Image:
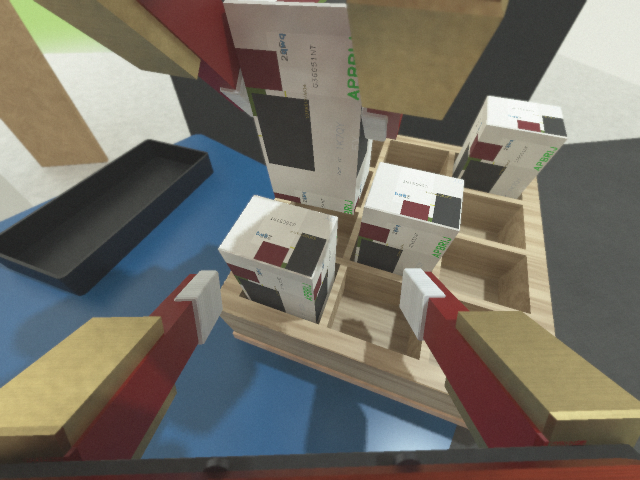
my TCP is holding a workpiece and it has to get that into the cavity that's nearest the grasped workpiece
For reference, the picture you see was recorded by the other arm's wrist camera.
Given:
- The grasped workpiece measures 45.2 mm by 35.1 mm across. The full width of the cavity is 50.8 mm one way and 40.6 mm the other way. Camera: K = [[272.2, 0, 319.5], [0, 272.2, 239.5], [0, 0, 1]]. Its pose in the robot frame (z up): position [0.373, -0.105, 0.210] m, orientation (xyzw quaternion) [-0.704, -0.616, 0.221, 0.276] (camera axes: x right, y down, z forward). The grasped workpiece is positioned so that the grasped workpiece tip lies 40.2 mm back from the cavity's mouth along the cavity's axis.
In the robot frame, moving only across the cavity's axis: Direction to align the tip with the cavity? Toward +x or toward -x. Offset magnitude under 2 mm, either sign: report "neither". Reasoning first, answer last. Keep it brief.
Move to the right ≈ -5.0 mm, along [0.12, 0.99, 0.05]
Move further from the camera ≈ 2.2 mm, along [-0.98, 0.12, 0.13]
x: -5.0 × 0.12 + 2.2 × -0.98 = -2.8 mm
Final answer: -x
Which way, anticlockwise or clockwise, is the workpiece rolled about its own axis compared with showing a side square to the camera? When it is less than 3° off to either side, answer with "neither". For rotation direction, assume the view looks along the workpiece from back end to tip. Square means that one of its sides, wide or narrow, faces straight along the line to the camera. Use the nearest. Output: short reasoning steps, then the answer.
Across its tip, its midline runs from [288, 178] to [360, 192]
Square to the camera, that would run from [285, 187] to [361, 182]
So it's rolled about 21° clockwise
Final answer: clockwise
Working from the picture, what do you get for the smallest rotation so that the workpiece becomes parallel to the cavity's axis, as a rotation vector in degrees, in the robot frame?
[-2, 2, 0]
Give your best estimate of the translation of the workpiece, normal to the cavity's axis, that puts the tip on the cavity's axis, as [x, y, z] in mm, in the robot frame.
[-2.8, -4.7, 0.0]
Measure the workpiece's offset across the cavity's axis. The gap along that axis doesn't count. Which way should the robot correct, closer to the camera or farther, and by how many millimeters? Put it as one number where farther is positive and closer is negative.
+2.2 mm
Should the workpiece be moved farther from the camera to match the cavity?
Yes
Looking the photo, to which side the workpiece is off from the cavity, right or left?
Right
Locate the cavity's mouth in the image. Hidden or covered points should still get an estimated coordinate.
[316, 224]
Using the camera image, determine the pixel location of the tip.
[323, 185]
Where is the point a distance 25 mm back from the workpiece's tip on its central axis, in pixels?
[321, 147]
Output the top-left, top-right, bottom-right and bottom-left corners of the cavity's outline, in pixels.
[294, 195], [359, 212], [342, 258], [271, 237]
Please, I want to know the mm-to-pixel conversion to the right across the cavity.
1.4
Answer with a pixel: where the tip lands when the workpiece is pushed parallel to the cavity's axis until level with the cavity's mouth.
[323, 226]
